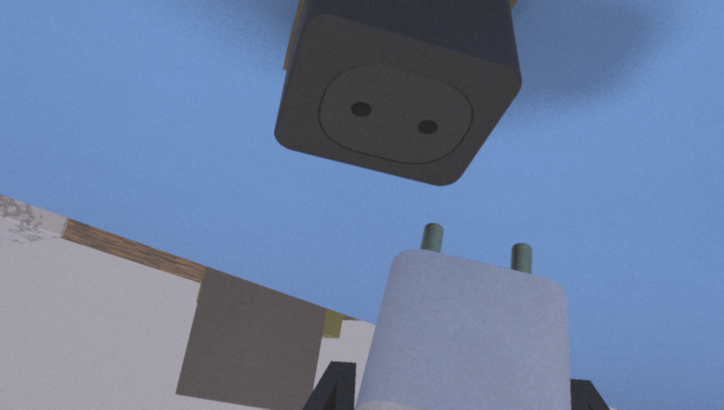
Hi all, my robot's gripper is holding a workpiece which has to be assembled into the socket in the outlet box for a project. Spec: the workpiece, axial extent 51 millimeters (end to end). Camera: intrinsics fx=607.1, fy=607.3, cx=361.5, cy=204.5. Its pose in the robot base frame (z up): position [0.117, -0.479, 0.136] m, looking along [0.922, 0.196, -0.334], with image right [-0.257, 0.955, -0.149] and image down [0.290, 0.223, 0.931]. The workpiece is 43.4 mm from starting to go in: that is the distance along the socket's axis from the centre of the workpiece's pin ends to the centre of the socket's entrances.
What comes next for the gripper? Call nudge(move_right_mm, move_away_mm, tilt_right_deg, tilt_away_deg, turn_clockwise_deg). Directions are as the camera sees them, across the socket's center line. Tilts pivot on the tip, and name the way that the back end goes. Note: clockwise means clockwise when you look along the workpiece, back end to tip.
nudge(-19.2, 5.4, 8, 11, 13)

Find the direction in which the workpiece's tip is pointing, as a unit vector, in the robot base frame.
[0.42, 0.20, -0.88]

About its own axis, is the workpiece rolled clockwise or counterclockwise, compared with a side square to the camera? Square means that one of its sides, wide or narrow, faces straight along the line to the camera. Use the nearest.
Clockwise

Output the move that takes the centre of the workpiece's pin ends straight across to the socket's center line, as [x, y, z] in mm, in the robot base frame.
[11.7, -15.6, 4.0]
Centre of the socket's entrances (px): (394, 118)
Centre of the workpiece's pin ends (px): (477, 238)
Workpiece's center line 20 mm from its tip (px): (469, 311)
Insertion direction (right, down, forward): [0.06, -0.79, 0.61]
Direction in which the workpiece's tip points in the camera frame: [0.22, -0.65, 0.73]
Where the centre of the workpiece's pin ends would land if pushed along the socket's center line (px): (467, 100)
